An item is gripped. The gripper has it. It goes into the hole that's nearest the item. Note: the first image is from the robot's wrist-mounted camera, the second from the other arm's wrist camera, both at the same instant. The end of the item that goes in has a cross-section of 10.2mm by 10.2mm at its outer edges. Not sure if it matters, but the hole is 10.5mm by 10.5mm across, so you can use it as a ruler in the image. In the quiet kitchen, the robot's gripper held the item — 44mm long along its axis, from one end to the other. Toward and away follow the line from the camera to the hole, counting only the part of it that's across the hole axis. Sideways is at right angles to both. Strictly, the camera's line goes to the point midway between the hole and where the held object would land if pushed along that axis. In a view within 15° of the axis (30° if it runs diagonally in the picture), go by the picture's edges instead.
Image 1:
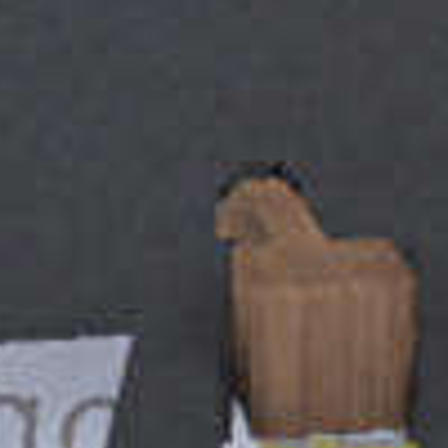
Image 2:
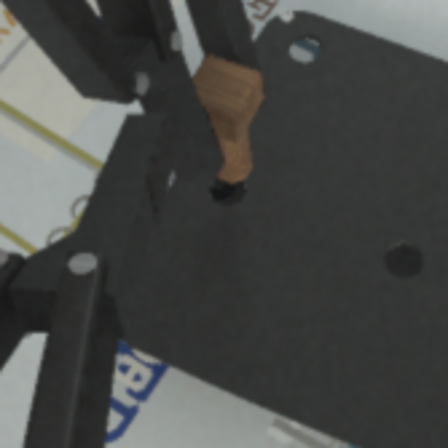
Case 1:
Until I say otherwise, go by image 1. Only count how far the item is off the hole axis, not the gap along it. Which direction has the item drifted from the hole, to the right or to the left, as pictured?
It has drifted to the left.

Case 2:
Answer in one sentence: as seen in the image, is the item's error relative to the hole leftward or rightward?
Its error is leftward.

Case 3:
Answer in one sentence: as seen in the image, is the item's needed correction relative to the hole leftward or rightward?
Its needed correction is rightward.

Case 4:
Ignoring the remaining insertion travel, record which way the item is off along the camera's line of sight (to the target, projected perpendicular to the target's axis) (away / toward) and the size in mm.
Toward, 2.6 mm

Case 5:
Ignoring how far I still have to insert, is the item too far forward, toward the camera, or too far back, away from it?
It's too far forward.
